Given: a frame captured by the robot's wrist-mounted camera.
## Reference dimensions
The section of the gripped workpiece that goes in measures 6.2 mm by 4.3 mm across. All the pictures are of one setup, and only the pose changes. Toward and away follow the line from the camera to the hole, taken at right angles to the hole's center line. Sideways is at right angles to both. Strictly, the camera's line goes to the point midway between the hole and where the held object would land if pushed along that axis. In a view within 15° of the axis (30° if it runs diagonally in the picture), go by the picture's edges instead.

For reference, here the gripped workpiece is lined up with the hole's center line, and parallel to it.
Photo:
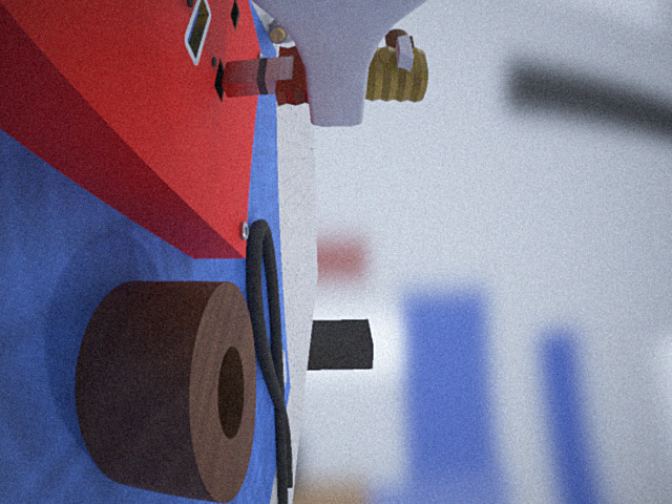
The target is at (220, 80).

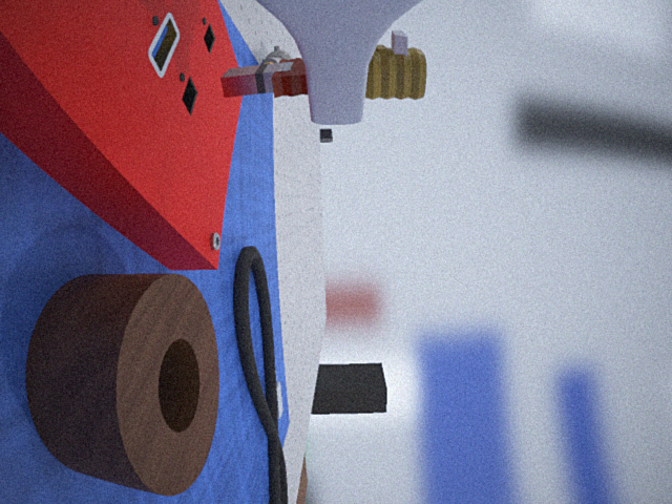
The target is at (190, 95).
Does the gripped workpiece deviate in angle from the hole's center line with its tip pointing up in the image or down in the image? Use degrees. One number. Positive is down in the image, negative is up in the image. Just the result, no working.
0
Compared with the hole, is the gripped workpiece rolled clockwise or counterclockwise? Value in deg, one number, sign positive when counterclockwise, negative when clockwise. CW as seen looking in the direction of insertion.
-24
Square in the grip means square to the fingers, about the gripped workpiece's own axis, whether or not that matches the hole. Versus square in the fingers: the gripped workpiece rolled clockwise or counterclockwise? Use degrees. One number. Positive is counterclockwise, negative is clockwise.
-31
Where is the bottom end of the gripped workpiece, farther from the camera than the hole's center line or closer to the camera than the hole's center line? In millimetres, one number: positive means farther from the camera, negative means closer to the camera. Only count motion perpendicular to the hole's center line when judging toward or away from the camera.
-3.9
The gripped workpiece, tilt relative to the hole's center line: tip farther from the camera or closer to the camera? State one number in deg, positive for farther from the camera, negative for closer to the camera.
0
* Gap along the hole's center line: 9.8 mm

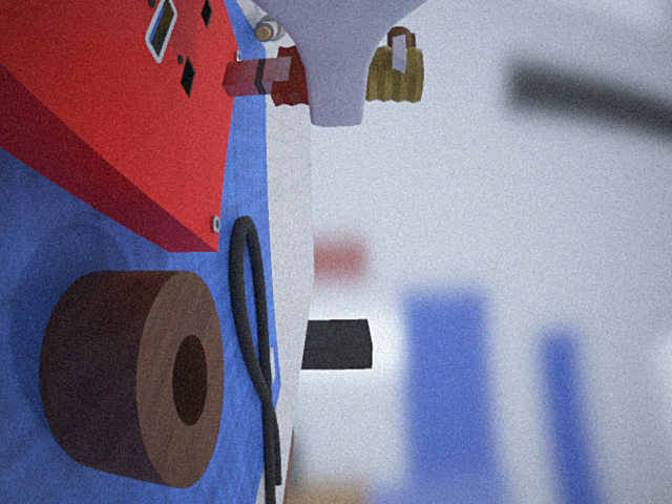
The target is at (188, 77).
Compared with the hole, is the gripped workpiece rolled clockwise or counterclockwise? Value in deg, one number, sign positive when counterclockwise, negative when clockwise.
4
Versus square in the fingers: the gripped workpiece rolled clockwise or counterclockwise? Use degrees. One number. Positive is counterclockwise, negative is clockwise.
4
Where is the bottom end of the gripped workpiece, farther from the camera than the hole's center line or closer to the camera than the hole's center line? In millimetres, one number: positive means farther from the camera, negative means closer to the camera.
1.6
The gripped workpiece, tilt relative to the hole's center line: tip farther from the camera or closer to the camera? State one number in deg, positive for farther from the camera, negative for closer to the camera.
7
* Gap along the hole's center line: 8.1 mm

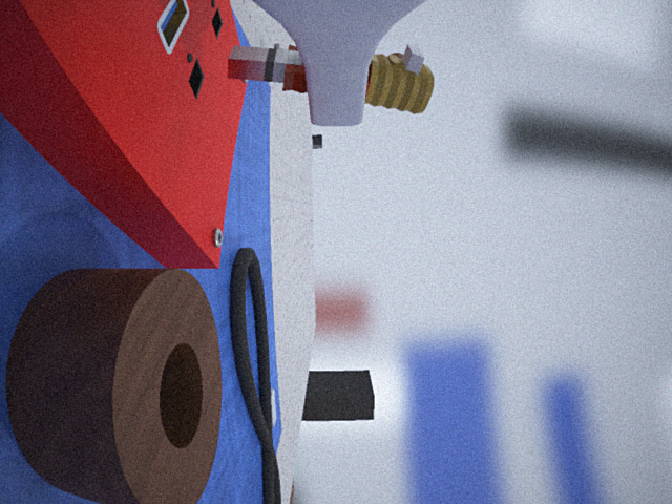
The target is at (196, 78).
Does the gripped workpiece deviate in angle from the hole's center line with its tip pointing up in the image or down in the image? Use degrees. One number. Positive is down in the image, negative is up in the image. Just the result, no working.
-10
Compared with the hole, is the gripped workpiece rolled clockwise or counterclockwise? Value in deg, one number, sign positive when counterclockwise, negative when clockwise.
-13
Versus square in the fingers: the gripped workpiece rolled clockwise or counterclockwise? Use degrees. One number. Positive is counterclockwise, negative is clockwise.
-21
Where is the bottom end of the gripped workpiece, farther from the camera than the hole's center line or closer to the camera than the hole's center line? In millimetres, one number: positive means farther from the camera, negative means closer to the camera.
-2.5
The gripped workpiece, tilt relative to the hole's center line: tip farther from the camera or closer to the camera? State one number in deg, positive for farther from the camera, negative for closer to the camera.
-7
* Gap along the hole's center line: 8.1 mm

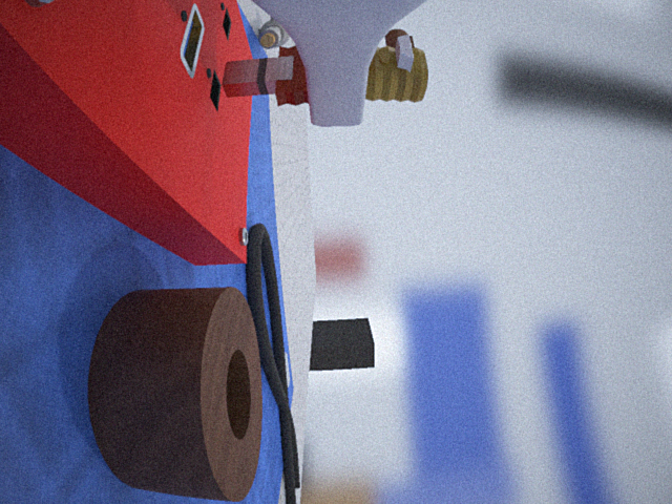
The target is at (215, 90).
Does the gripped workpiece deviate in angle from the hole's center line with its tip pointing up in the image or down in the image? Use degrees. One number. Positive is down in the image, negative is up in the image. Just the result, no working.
-2
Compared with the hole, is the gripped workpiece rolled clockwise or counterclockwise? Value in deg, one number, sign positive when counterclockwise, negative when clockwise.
0
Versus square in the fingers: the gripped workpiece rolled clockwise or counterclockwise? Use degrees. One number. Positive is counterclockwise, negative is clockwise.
0
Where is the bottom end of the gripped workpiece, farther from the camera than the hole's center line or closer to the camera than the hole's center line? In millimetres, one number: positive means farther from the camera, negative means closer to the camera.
-1.2
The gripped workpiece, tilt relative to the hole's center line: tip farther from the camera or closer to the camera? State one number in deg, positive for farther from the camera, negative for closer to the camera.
1
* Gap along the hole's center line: 2.8 mm

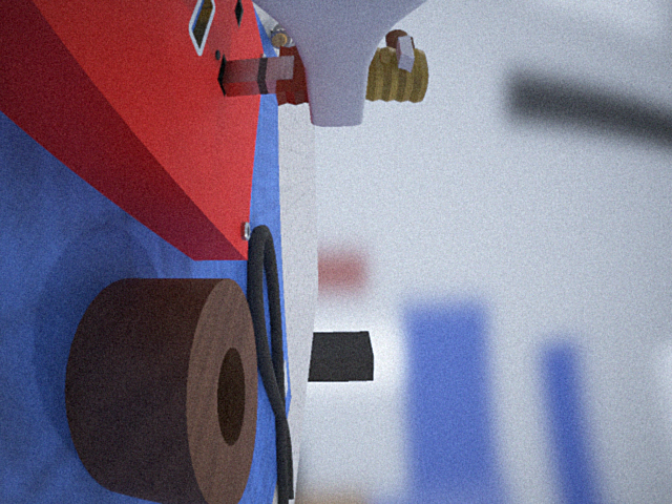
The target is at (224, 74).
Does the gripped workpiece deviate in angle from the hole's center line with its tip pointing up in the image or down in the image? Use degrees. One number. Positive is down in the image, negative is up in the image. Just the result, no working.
0
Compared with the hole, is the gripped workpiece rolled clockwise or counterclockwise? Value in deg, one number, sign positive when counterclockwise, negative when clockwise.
2
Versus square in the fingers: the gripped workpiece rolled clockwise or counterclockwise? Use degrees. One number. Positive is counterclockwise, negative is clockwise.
0
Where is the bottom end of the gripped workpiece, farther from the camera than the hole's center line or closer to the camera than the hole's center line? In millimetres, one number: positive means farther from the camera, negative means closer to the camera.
0.9
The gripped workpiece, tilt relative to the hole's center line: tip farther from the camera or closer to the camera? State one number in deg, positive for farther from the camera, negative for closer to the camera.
0
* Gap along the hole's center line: 0.2 mm

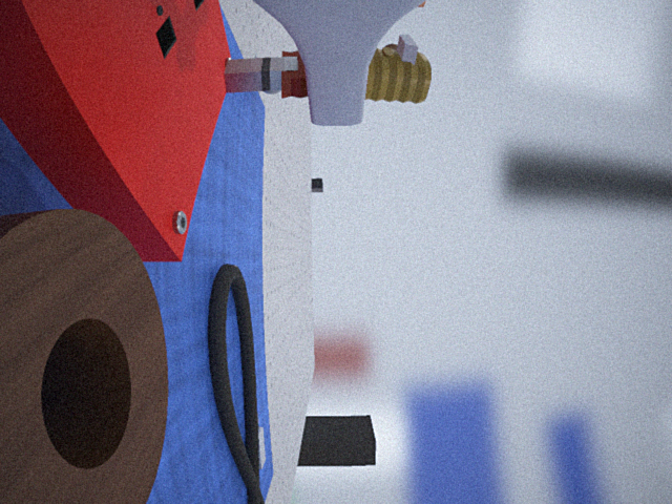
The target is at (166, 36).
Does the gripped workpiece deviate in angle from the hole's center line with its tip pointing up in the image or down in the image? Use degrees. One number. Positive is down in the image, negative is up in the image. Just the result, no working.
-2
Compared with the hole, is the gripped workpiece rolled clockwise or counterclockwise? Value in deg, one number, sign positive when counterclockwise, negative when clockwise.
-5
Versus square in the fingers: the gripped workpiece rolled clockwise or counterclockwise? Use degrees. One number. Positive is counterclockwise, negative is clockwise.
-21
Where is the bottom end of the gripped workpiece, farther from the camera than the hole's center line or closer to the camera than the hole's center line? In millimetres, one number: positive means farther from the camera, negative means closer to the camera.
4.7
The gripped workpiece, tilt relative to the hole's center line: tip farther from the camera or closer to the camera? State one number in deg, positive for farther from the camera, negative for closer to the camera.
-7
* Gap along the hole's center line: 9.7 mm

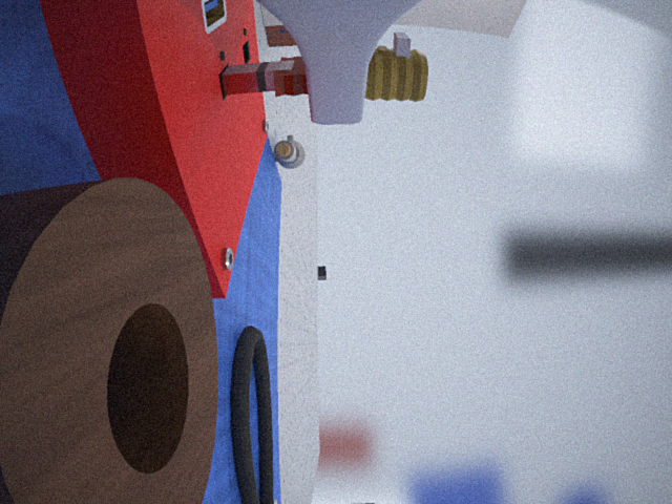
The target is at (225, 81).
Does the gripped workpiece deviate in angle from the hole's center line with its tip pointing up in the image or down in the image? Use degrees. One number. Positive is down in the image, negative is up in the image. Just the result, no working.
0
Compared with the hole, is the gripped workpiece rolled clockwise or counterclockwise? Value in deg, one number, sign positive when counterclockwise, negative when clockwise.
0
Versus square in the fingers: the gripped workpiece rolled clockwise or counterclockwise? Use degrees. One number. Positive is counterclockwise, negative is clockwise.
-30
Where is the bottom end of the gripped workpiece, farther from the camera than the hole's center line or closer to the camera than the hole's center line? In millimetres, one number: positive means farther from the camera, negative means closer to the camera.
0.0
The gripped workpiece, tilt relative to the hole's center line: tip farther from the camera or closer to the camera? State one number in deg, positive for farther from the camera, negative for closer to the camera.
0
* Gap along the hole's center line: 0.2 mm
